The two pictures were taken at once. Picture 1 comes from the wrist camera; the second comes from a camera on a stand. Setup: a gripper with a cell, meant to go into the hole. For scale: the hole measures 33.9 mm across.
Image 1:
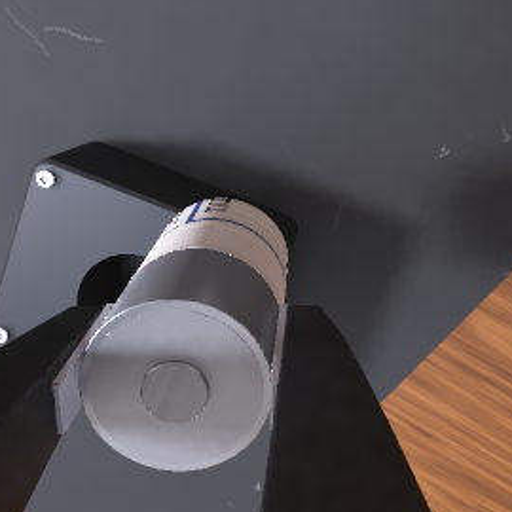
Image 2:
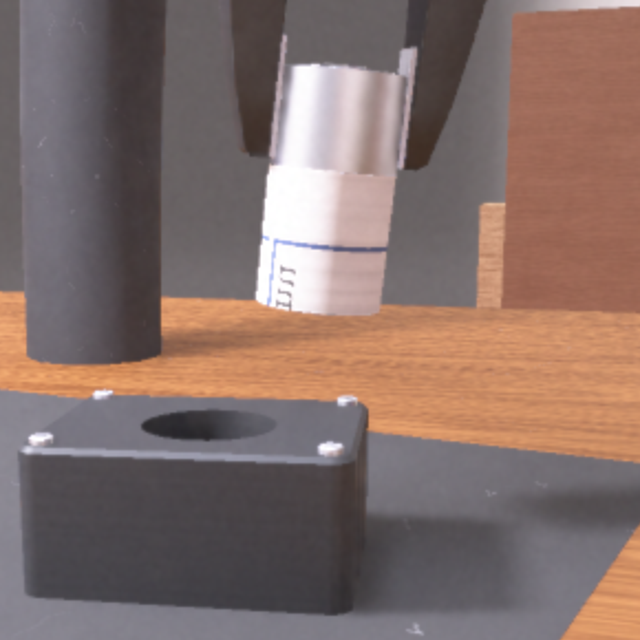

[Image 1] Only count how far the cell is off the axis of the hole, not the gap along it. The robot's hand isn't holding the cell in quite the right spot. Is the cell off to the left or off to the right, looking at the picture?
It's off to the right.

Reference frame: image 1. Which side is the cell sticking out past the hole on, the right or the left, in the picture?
right

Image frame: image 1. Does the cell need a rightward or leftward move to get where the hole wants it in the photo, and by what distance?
Leftward, 34.5 mm

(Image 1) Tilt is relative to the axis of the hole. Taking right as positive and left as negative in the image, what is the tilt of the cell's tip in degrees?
-5°

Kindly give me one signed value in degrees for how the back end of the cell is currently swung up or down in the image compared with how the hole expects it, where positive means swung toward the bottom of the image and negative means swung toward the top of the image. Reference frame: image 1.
+3°

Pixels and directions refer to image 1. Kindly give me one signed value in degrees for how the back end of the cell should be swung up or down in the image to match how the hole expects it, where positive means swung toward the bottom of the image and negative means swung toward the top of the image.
-3°

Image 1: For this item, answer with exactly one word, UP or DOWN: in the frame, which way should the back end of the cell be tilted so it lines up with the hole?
UP

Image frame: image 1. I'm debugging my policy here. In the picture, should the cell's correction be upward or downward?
Downward

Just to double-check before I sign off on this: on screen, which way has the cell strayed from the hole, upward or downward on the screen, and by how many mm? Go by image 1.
Upward, 24.0 mm

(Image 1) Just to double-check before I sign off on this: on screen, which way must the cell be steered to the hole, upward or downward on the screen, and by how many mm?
Downward, 24.0 mm
